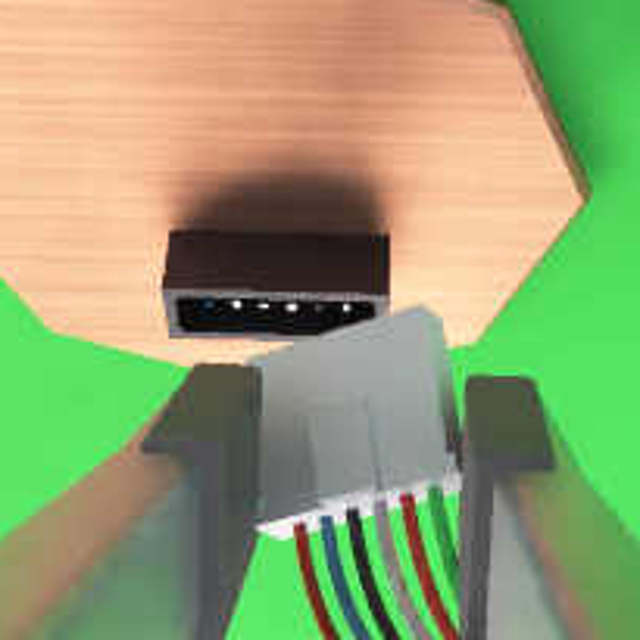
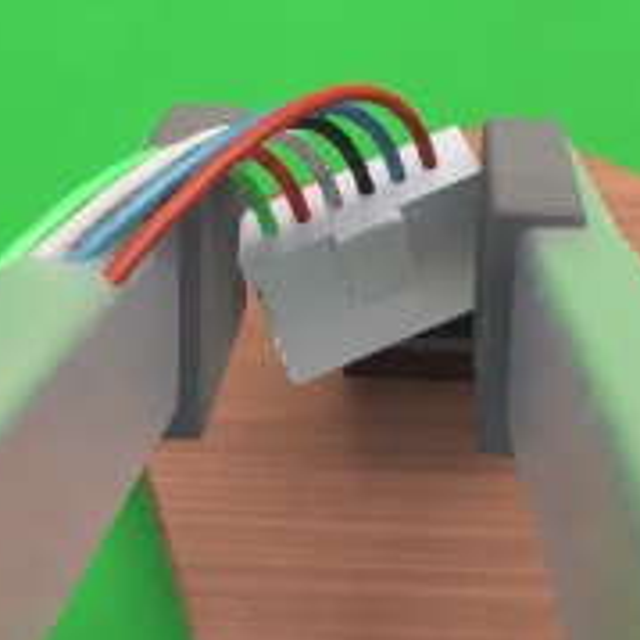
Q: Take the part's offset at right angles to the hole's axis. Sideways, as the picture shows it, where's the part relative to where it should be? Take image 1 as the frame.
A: Too far right

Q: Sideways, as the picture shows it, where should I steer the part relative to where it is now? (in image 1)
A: Further left

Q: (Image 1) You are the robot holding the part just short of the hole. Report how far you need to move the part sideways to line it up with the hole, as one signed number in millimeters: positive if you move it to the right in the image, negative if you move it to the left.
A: -7.2 mm

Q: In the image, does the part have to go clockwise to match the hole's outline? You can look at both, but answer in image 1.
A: Yes.

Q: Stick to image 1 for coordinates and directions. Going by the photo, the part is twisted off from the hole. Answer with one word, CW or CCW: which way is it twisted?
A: CCW

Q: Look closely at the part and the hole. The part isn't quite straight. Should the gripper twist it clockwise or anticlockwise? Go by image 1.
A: clockwise

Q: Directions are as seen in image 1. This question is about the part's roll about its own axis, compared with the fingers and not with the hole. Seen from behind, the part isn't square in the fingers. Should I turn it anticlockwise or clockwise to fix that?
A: clockwise

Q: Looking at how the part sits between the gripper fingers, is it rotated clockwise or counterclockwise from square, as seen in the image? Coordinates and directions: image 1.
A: Counterclockwise

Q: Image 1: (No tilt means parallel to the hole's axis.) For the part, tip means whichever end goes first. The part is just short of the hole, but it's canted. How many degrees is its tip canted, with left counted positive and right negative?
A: +11°

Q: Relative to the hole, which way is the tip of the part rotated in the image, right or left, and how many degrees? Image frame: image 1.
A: Left, 11 degrees

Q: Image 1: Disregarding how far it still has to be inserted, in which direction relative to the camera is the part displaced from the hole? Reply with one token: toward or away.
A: toward

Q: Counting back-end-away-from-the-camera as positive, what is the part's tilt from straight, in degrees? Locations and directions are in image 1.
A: 13 degrees
